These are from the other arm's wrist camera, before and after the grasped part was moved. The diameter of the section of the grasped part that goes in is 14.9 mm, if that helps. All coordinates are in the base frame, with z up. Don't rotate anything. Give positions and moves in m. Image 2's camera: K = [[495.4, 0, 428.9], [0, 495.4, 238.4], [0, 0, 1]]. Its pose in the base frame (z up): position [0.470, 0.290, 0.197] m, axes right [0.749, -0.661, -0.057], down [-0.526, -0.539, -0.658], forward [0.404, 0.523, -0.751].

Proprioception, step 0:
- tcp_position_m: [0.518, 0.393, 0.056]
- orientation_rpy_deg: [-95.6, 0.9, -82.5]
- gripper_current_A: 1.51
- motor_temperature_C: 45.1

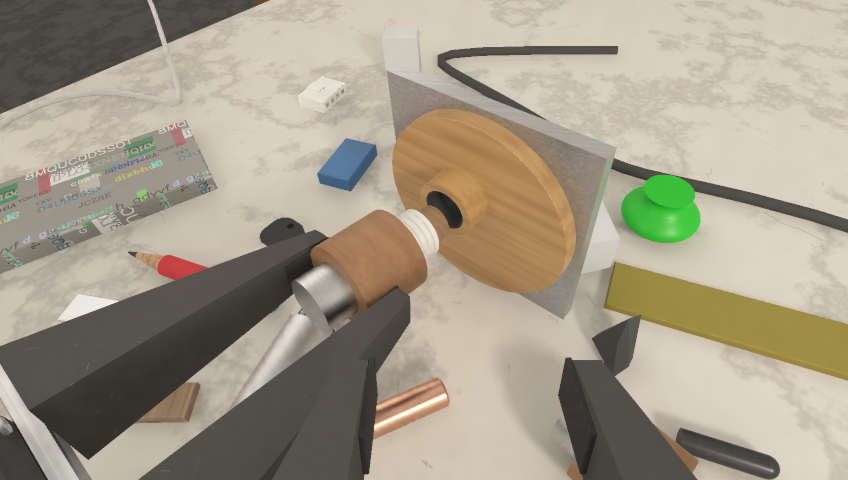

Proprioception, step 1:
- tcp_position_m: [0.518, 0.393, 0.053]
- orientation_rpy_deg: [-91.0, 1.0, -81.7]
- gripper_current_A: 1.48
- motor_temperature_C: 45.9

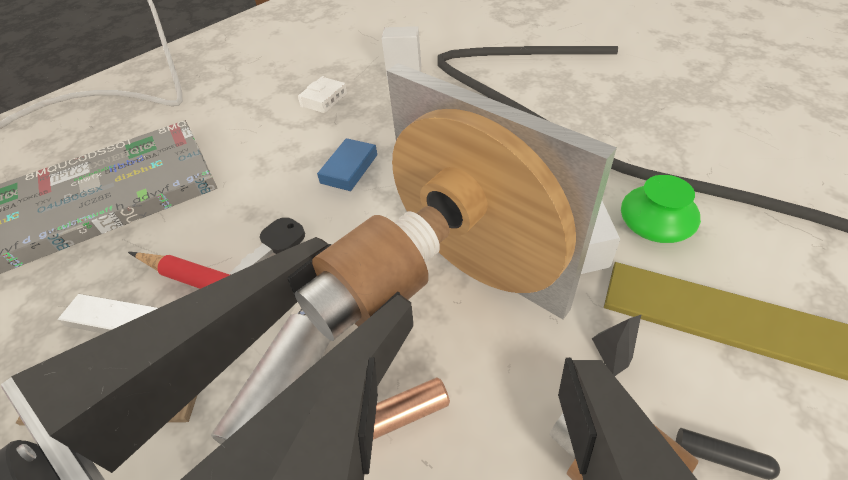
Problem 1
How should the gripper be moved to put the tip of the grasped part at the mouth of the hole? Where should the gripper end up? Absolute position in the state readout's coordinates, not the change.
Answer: [0.523, 0.394, 0.055]
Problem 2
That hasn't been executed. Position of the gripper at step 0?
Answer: [0.518, 0.393, 0.056]
